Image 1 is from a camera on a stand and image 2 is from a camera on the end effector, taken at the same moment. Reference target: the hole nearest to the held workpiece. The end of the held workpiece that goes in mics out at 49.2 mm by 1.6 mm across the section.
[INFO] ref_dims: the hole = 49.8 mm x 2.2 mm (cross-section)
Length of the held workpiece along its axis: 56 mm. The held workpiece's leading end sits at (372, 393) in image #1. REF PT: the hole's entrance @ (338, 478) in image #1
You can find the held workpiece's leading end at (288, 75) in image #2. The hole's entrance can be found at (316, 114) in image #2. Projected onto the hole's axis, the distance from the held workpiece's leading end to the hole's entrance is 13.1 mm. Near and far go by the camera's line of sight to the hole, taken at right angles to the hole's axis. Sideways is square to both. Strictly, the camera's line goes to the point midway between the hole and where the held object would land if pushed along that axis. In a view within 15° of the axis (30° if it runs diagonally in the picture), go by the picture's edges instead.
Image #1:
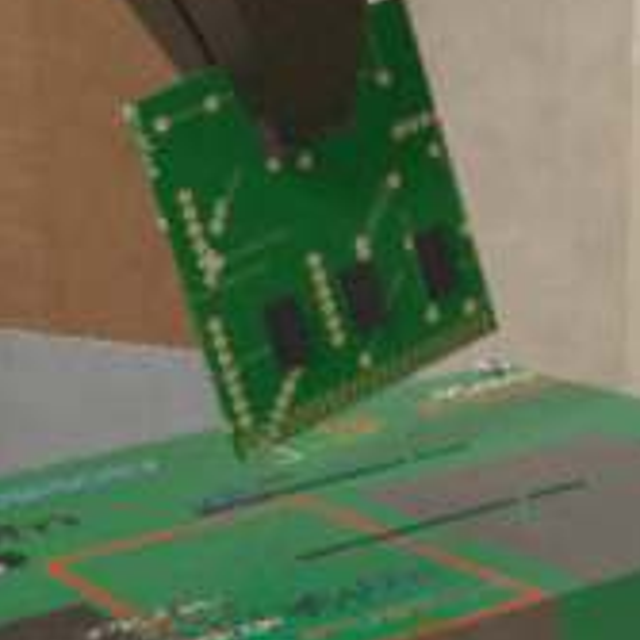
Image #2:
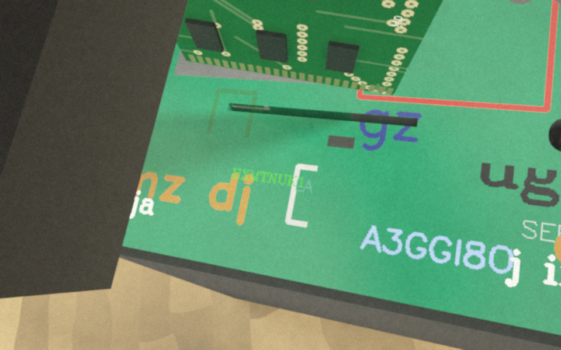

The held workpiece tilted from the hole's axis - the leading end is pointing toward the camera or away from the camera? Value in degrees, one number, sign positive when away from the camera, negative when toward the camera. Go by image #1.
7

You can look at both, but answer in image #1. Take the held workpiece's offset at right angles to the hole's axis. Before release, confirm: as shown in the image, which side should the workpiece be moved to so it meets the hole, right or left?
Left

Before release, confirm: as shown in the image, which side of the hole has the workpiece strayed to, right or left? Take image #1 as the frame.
Right

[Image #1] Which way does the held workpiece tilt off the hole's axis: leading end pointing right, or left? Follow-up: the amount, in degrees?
right, 12°

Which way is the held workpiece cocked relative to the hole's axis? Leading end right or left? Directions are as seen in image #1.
right

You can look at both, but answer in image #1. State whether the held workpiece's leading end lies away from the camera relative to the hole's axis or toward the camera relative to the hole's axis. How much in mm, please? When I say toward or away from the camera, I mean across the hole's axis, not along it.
toward, 1.0 mm

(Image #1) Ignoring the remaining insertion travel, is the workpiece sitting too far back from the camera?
No.
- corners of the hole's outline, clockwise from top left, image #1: (193, 511), (464, 444), (473, 446), (200, 514)
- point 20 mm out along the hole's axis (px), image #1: (327, 351)
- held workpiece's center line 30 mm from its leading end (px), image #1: (317, 212)
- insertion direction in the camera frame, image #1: [0.09, 0.99, 0.13]
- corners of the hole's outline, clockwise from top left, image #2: (229, 103), (418, 118), (416, 126), (227, 110)
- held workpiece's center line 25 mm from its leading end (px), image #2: (284, 16)
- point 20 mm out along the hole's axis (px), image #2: (298, 79)
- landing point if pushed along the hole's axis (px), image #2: (301, 97)
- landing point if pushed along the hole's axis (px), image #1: (379, 476)

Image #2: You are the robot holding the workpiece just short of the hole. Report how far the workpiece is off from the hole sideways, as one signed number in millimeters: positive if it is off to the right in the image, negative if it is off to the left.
-1.4 mm

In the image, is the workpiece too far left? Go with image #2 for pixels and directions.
Yes
